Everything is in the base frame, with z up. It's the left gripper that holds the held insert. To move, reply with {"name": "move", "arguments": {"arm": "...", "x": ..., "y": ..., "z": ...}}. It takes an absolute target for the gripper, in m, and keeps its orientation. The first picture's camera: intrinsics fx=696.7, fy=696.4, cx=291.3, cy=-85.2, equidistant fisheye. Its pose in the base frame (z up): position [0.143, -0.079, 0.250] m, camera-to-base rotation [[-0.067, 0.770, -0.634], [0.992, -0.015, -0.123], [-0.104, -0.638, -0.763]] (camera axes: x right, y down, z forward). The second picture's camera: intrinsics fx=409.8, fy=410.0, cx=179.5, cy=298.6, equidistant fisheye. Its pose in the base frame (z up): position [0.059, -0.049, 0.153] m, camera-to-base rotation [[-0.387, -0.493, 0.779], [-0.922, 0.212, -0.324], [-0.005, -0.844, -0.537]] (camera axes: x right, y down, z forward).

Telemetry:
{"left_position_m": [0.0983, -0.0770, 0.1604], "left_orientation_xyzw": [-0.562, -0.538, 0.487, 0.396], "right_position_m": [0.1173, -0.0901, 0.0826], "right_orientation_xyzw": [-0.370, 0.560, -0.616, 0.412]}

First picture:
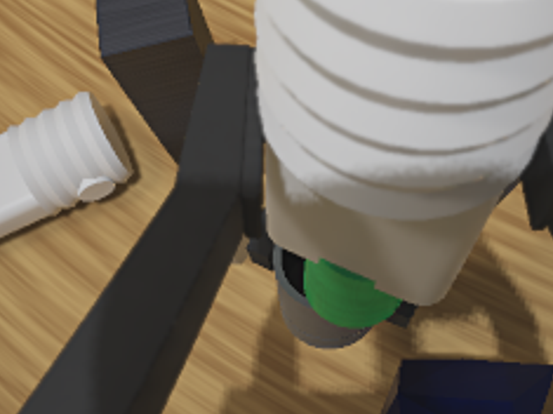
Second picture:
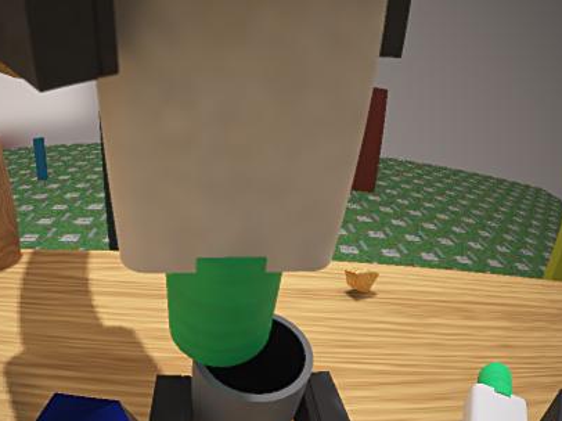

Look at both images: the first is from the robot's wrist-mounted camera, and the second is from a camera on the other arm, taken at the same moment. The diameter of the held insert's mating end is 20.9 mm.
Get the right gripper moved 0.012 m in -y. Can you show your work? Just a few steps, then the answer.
Now at [0.1173, -0.0901, 0.0826]
Move by [0.0000, -0.0120, 0.0000]
x: 0.1173 + 0.0000 = 0.1173
y: -0.0901 - 0.0120 = -0.1021
z: 0.0826 + 0.0000 = 0.0826
Answer: {"name": "move", "arguments": {"arm": "right", "x": 0.1173, "y": -0.1021, "z": 0.0826}}
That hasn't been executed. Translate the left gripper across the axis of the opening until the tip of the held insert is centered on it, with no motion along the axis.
{"name": "move", "arguments": {"arm": "left", "x": 0.0915, "y": -0.0818, "z": 0.1596}}
